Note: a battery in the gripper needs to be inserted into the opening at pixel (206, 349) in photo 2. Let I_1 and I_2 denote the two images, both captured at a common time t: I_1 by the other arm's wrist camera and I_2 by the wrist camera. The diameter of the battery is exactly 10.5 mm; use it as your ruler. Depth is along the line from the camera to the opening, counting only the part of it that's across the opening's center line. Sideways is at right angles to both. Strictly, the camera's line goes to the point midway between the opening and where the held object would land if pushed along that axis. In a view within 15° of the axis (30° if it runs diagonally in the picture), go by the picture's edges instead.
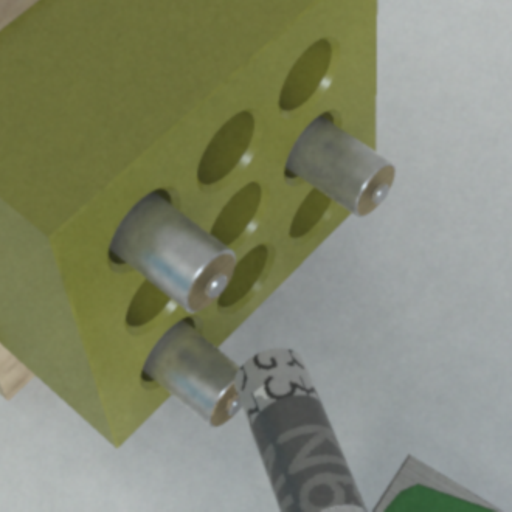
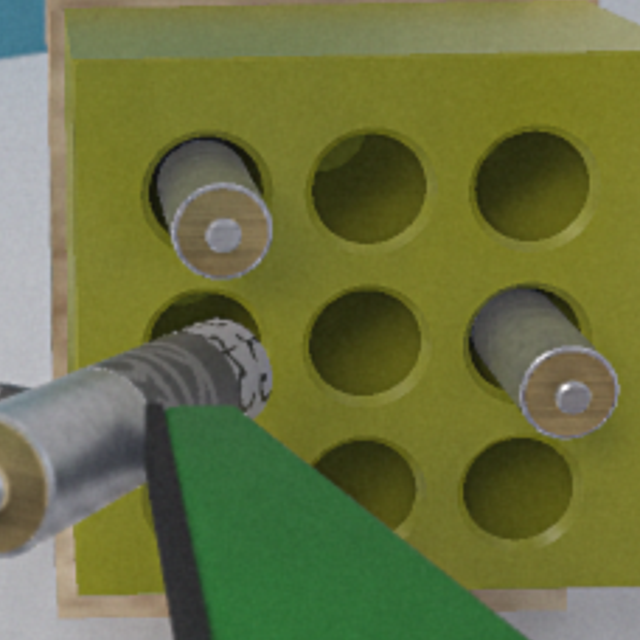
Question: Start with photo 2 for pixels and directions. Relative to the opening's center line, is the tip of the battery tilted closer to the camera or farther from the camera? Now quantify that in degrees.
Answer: farther, 21 deg

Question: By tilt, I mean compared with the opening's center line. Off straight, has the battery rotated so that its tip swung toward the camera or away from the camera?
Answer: Away from the camera

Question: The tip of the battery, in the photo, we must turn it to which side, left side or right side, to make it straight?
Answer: left

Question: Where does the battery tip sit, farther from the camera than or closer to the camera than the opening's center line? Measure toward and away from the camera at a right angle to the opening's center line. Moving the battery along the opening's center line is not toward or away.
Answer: closer

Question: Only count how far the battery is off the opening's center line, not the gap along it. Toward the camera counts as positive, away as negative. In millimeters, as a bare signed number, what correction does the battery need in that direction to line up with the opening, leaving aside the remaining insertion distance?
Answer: -8
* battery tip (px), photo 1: [269, 372]
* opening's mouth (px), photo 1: [159, 295]
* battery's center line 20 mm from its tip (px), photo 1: [314, 488]
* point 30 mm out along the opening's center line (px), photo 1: [305, 413]
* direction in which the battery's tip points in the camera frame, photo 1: [-0.26, -0.57, 0.78]
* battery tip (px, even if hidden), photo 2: [222, 372]
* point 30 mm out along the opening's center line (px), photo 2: [244, 474]
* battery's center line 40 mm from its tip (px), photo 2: [17, 472]
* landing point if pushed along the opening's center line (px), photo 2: [194, 283]
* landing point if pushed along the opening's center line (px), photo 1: [146, 274]

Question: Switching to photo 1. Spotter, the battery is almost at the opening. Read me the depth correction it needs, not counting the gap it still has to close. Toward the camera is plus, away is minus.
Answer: -8 mm
